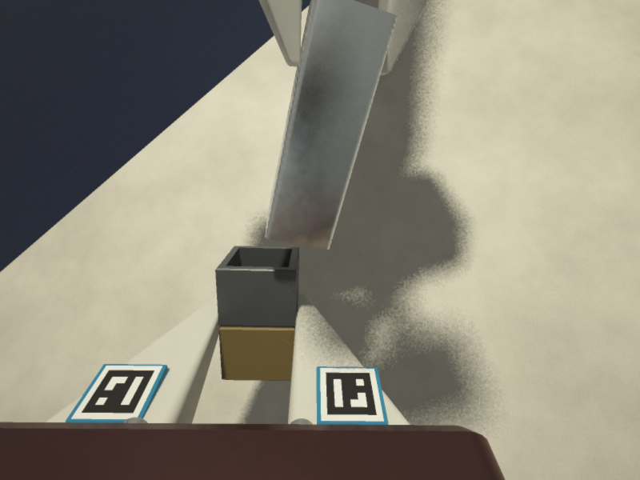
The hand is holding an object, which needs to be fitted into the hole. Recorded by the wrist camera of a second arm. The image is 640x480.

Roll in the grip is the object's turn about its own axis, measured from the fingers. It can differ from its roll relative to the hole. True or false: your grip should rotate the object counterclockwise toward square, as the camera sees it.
True
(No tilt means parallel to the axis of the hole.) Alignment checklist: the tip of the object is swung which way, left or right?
left
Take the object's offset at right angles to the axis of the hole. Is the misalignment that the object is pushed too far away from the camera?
No
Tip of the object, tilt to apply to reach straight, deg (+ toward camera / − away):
9°
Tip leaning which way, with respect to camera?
Away from the camera.
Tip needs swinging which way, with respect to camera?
Toward the camera.
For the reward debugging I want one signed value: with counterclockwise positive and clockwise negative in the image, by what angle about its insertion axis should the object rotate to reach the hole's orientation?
-6°
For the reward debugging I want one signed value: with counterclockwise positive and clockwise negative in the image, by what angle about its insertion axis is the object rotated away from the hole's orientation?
6°
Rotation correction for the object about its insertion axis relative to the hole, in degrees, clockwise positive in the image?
+6
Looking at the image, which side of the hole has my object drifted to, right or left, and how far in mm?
Right, 12 mm
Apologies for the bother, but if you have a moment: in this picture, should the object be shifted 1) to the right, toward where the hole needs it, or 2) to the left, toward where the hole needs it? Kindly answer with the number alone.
2
